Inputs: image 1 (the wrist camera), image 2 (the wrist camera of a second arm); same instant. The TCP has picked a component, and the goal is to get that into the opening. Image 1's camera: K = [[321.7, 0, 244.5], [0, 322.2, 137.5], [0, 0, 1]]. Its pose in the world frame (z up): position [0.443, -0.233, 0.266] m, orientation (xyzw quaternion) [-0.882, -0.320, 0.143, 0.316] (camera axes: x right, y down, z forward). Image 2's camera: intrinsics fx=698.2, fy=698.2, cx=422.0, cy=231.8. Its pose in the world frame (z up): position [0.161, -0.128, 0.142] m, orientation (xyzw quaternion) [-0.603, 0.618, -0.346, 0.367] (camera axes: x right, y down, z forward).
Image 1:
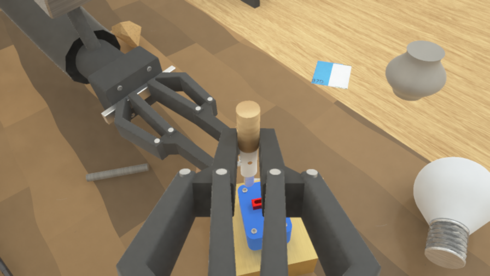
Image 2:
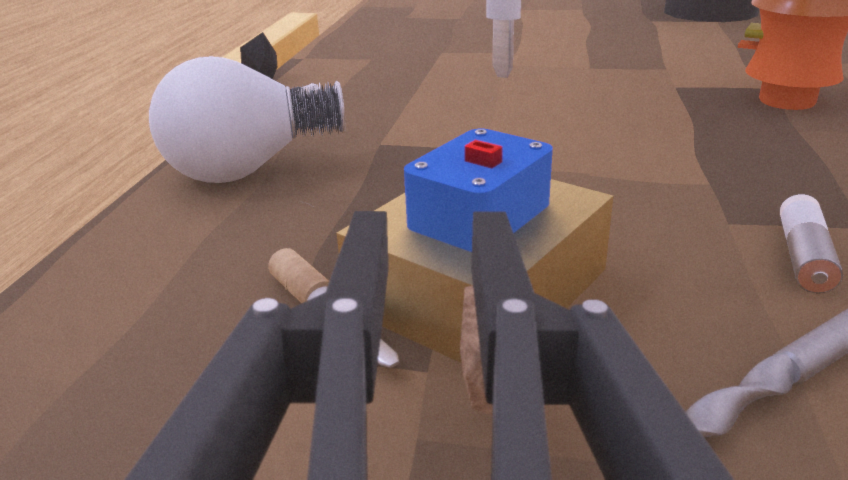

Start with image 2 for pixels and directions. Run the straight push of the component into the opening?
Not yet. Tilt the component's top 2° closer to the camera, pivoting on its bottom. Move the component 6 mm left and 4 mm farther from the camera. Then push it straight in.
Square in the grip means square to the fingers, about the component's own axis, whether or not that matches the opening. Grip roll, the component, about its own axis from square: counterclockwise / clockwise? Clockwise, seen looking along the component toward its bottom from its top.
Counterclockwise
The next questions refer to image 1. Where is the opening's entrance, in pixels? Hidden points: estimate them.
(259, 201)
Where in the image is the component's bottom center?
(249, 186)
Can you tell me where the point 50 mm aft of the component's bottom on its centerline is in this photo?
(248, 139)
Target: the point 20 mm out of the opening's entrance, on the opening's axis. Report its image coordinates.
(258, 186)
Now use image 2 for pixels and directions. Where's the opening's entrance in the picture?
(483, 145)
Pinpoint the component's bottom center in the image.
(502, 76)
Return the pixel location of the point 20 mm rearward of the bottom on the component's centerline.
(503, 6)
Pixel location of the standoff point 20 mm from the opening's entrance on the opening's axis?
(483, 83)
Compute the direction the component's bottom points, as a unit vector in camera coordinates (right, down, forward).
[0.04, 0.89, 0.46]
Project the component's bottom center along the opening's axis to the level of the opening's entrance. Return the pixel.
(501, 149)
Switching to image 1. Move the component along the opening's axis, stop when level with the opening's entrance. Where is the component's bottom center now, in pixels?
(250, 203)
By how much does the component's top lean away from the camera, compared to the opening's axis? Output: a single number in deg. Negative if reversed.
-1
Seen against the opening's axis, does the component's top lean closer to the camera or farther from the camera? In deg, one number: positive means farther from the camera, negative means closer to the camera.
-1
